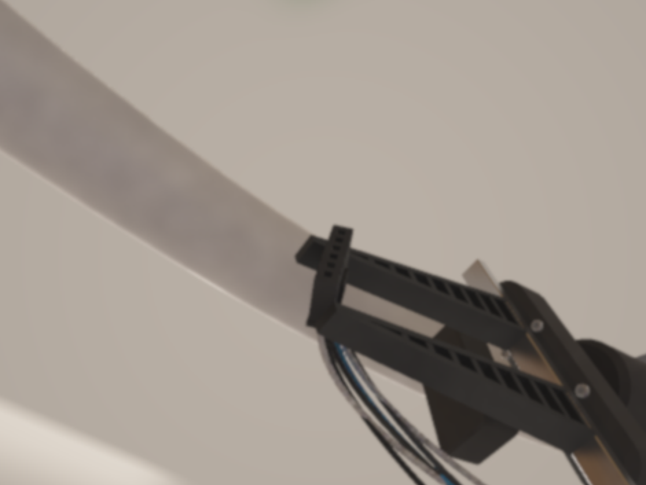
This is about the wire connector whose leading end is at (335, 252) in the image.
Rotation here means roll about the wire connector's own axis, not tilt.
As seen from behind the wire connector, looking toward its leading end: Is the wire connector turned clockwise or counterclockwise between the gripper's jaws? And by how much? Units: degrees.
Counterclockwise, 24.6 degrees
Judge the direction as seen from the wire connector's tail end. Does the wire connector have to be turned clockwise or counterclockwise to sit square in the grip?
Clockwise
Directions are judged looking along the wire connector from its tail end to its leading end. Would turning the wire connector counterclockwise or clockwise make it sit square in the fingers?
Clockwise
